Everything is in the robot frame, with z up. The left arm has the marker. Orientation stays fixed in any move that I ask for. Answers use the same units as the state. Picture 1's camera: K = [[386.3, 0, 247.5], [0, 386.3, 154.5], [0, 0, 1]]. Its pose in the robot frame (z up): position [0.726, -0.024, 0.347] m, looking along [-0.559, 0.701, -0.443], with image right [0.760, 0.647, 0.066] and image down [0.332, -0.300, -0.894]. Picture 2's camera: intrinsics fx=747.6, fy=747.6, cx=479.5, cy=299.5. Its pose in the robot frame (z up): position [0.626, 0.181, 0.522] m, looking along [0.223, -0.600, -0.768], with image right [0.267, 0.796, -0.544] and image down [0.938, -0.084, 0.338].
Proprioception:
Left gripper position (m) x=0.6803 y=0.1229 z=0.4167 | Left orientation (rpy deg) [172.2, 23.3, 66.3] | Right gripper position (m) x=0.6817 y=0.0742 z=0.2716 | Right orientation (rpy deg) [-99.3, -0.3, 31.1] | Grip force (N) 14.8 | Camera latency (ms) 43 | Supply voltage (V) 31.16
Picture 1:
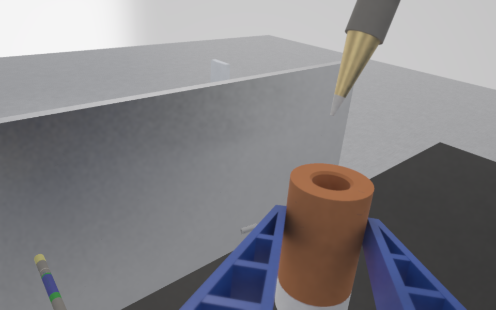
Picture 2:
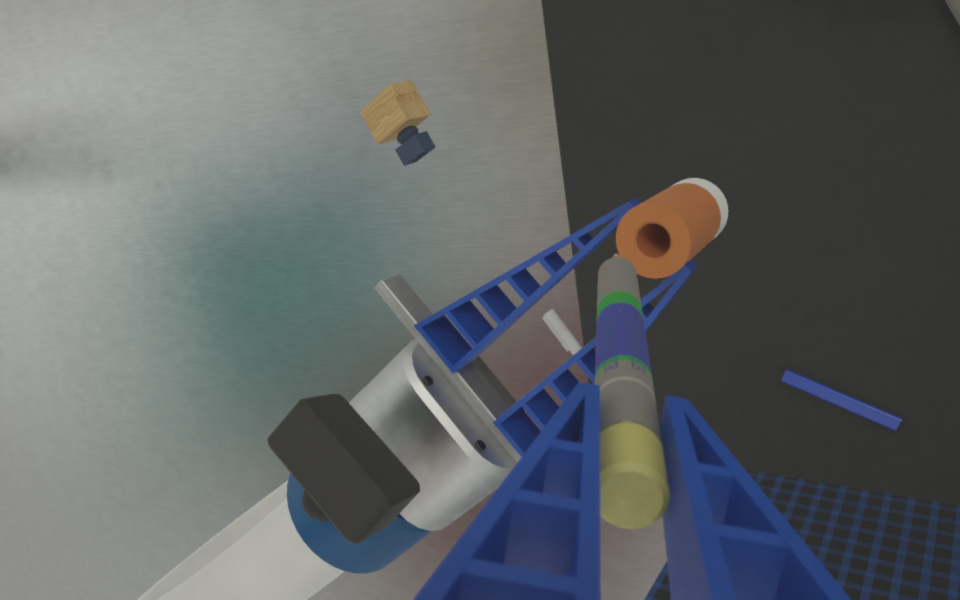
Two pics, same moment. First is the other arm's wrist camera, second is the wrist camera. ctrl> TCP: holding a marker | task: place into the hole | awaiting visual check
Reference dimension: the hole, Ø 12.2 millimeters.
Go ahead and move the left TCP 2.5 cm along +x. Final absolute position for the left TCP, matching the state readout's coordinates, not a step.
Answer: x=0.7053 y=0.1229 z=0.4167
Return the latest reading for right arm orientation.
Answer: [-99.3, -0.3, 31.1]
